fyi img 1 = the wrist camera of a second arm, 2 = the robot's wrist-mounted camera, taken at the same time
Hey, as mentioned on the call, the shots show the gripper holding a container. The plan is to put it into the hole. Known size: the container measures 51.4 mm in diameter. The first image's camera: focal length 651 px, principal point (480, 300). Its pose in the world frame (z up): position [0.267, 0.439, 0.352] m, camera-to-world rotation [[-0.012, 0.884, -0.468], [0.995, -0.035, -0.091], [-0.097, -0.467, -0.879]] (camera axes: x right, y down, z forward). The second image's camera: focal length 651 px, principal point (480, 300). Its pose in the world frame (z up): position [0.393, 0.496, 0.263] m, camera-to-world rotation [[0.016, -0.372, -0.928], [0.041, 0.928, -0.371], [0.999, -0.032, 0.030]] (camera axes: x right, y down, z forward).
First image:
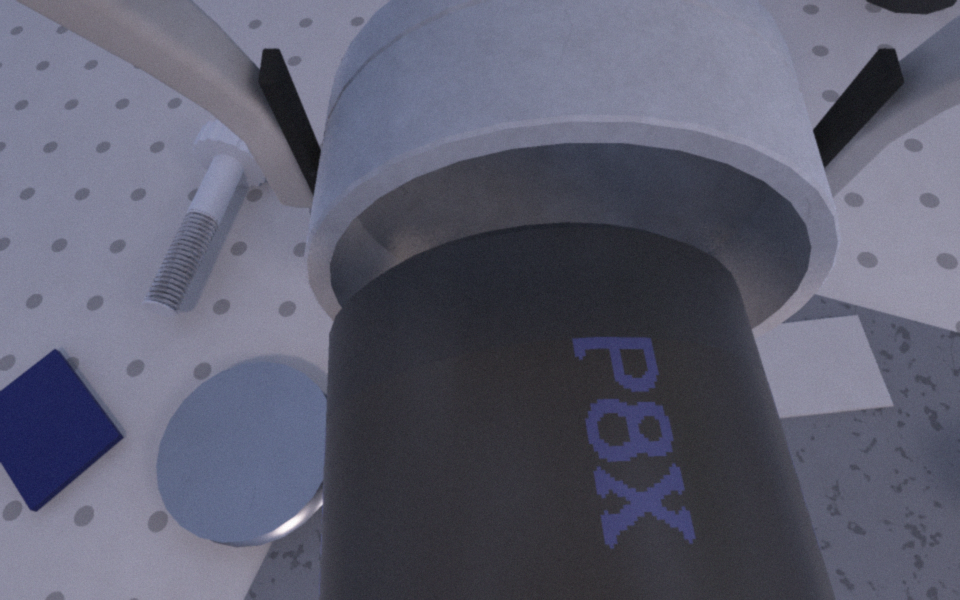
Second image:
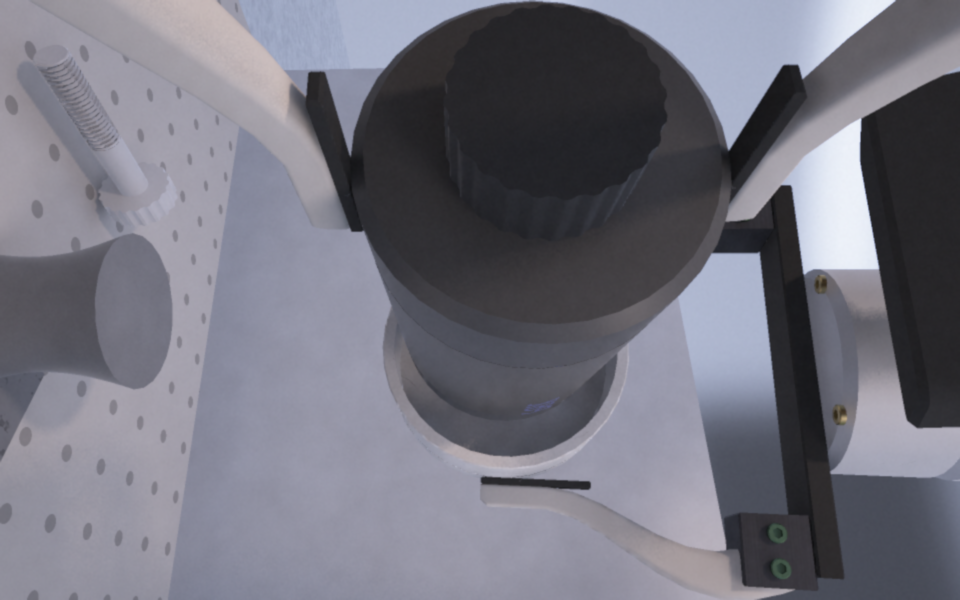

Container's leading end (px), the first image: (531, 328)
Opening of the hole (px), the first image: (561, 297)
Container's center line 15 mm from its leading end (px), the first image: (545, 441)
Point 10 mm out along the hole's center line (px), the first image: (565, 367)
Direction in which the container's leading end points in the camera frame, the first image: [-0.08, -0.87, 0.48]
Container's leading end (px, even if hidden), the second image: (502, 323)
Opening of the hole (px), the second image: (506, 343)
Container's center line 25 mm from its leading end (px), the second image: (509, 296)
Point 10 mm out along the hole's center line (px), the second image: (508, 331)
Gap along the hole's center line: 4 mm
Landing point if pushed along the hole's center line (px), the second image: (502, 328)
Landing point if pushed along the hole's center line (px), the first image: (530, 301)
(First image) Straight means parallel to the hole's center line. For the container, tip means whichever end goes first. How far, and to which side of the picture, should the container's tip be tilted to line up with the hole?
5.2° to the right
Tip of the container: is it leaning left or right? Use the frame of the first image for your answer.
Left.
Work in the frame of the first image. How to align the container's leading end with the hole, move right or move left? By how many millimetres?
4 mm right
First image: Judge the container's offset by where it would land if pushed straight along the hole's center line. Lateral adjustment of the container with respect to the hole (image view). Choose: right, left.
Right
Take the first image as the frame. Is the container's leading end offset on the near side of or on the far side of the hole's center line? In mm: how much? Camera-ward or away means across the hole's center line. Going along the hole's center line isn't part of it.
1 mm to the far side
